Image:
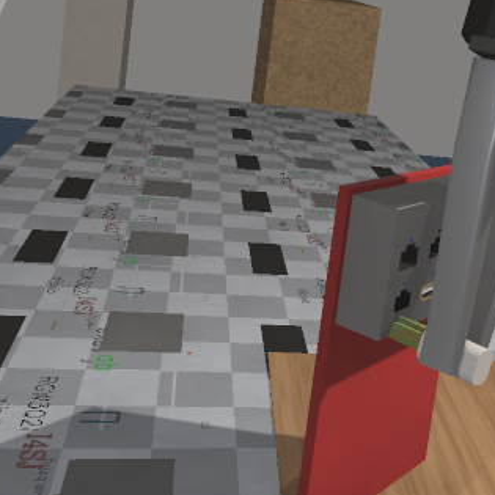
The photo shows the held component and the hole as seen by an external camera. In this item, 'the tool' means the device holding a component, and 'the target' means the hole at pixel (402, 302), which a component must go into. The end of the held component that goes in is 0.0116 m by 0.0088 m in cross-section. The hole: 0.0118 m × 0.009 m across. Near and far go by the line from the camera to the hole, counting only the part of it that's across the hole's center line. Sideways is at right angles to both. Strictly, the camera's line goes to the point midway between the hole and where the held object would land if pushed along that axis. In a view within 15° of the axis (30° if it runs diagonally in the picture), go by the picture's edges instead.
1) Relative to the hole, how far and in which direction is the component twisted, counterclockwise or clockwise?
It's twisted 15° clockwise.
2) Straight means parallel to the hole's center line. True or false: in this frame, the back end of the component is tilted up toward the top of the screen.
False
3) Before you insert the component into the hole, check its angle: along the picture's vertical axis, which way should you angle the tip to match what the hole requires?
Down
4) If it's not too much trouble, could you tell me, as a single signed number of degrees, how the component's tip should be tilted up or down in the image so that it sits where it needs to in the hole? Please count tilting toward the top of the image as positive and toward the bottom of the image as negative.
-2°
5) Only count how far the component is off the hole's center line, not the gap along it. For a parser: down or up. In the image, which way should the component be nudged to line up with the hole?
up
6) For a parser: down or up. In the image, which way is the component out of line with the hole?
down
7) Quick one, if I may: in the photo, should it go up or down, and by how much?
Up, 11 mm
